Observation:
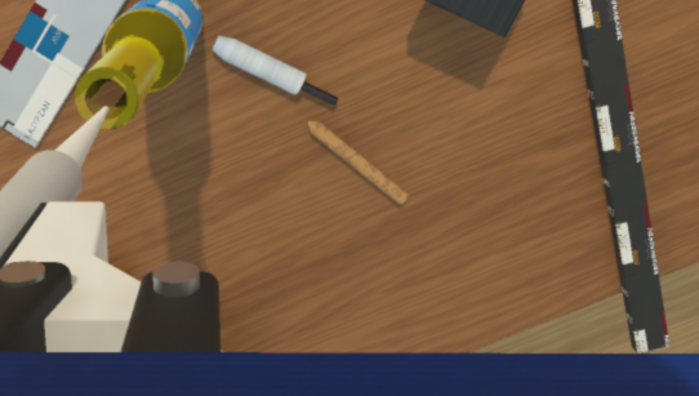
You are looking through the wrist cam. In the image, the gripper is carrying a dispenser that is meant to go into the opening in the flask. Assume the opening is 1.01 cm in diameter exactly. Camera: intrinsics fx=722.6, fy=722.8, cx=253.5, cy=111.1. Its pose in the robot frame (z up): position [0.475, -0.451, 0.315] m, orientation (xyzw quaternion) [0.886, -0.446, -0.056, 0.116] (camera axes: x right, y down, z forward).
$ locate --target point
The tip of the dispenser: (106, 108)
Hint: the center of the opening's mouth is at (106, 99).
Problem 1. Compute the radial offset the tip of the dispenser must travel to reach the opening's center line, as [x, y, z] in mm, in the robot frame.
[-0.5, 1.4, 0.0]

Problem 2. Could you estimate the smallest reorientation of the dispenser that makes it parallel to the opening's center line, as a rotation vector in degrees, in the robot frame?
[0, 0, 0]

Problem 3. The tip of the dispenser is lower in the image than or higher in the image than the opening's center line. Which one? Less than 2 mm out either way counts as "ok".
ok

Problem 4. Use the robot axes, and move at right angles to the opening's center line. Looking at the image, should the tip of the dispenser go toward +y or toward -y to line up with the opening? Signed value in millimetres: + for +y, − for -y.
1

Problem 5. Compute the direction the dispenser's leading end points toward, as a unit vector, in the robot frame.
[0.00, 0.00, -1.00]
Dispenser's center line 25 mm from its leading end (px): (81, 141)
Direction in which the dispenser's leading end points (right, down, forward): [-0.01, -0.26, 0.97]
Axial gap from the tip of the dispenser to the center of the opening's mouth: 8 mm
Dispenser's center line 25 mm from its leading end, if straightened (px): (81, 141)
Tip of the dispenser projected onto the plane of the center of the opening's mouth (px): (112, 100)
